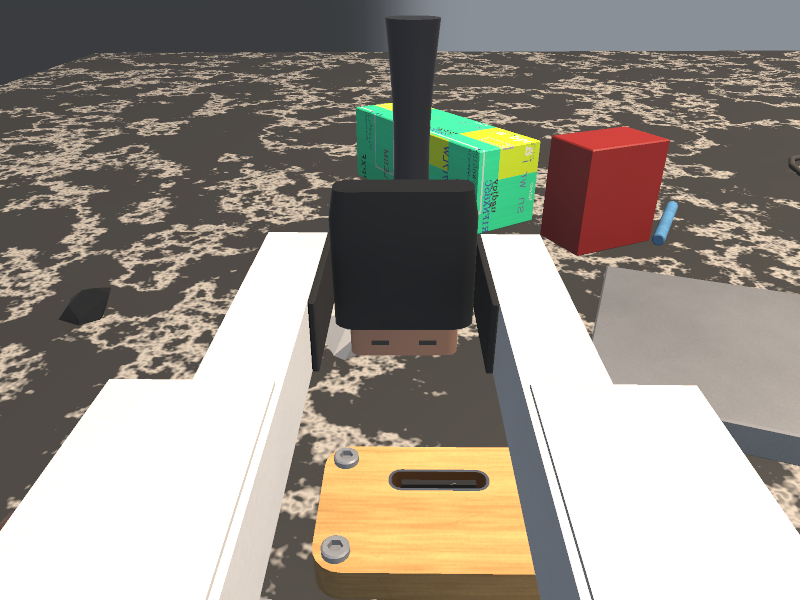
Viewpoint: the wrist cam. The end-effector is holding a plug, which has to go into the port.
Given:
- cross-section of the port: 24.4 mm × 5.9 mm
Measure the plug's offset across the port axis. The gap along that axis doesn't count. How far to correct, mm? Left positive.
-9 mm

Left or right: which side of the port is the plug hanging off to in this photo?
left

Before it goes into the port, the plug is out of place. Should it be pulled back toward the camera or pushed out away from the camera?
Pulled back

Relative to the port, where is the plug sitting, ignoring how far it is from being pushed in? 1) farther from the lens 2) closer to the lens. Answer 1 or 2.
1

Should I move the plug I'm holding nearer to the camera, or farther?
I should move it nearer.
